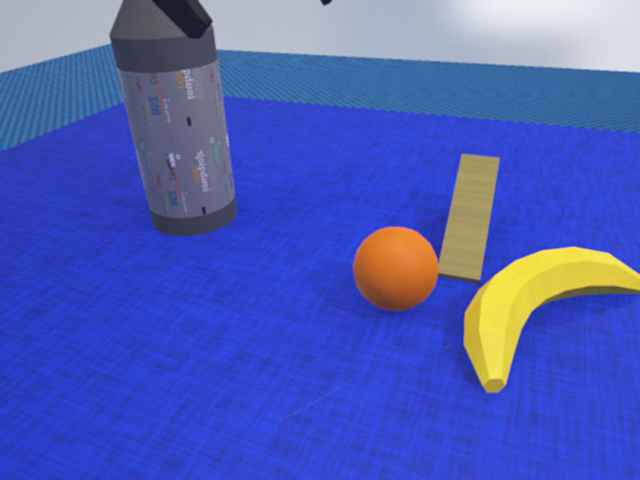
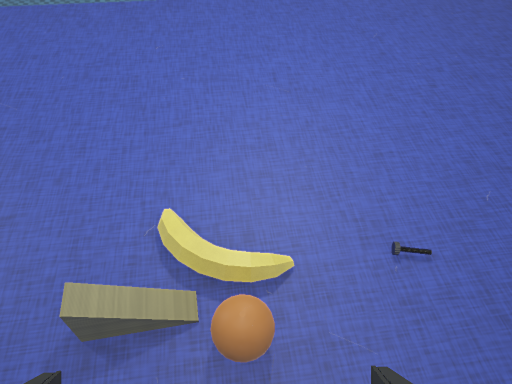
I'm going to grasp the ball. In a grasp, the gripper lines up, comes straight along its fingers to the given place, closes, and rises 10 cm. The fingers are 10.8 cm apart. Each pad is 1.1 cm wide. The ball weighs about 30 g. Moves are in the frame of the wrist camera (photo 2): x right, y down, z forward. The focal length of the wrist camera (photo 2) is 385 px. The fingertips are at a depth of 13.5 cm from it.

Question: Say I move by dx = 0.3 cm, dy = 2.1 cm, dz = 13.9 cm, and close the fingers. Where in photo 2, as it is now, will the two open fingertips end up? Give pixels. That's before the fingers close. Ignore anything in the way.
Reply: (165, 316) and (317, 314)

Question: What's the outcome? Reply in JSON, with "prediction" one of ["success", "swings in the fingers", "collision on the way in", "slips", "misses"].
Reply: {"prediction": "success"}

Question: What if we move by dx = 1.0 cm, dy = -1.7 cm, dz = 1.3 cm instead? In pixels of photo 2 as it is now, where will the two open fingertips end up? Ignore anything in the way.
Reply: (103, 325) and (385, 321)

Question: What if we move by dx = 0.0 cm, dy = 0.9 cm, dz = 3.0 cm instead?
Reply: (97, 372) and (350, 368)

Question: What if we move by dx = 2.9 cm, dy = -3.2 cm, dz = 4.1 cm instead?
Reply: (172, 270) and (407, 268)

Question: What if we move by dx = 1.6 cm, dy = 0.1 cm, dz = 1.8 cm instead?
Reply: (124, 366) and (396, 361)

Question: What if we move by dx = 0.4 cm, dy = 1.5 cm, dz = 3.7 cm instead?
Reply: (112, 377) and (353, 373)
